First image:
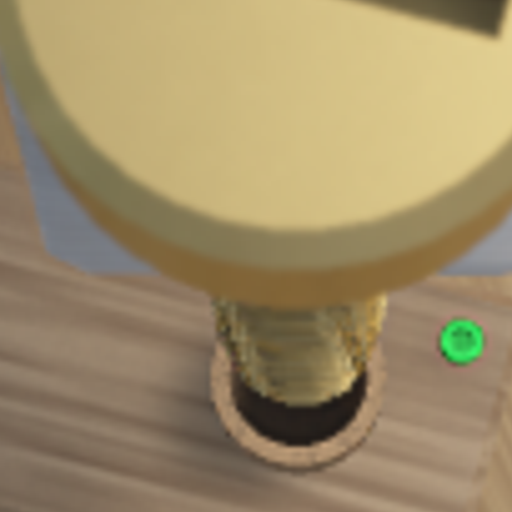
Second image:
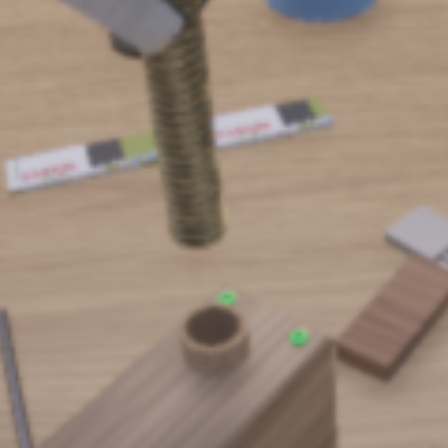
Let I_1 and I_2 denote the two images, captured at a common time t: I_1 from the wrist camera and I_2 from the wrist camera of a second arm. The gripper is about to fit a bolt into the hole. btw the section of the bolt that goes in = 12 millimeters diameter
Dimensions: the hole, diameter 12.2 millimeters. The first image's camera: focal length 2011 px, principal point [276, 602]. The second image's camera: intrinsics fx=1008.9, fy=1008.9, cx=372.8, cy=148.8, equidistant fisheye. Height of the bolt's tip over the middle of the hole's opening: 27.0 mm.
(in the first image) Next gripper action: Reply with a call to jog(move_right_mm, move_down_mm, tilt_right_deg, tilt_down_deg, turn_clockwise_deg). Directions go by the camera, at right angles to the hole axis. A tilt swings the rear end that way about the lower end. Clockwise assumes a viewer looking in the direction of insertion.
jog(0.0, 0.0, 0, 0, 0)
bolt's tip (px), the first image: [298, 326]
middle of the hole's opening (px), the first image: [298, 377]
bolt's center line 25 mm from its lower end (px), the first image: [298, 255]
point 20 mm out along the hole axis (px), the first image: [298, 341]
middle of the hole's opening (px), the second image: [212, 326]
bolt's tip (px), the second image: [199, 232]
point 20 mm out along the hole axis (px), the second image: [202, 258]
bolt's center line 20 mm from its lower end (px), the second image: [187, 152]
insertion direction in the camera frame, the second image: [0.00, 0.81, 0.59]
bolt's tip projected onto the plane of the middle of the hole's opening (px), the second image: [212, 326]
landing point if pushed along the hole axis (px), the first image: [298, 377]

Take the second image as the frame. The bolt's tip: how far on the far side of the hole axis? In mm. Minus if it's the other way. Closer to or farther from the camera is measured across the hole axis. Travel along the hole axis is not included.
0.0
